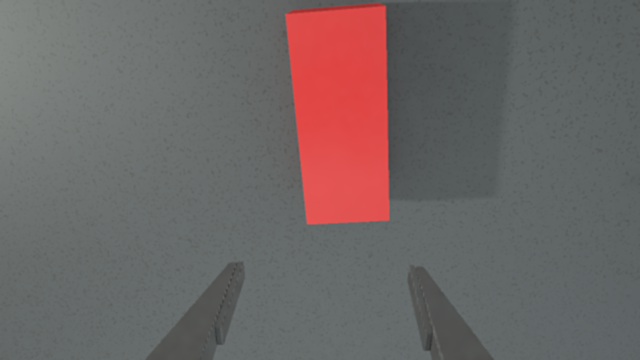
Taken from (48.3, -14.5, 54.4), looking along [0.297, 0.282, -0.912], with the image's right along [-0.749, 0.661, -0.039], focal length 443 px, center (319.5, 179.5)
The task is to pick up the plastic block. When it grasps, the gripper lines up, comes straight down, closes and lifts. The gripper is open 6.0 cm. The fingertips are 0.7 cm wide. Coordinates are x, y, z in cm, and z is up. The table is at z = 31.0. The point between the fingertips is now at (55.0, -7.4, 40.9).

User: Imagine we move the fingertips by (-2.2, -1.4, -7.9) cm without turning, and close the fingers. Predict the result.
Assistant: It's held firmly, and lifts cleanly.

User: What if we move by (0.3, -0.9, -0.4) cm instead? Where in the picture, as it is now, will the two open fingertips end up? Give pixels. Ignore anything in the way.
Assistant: (224, 252) and (385, 255)

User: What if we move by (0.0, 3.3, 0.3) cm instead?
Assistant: (303, 327) and (460, 331)

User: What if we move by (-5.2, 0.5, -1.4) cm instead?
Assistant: (360, 180) and (526, 182)

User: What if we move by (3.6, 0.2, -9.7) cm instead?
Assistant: (236, 207) and (337, 209)
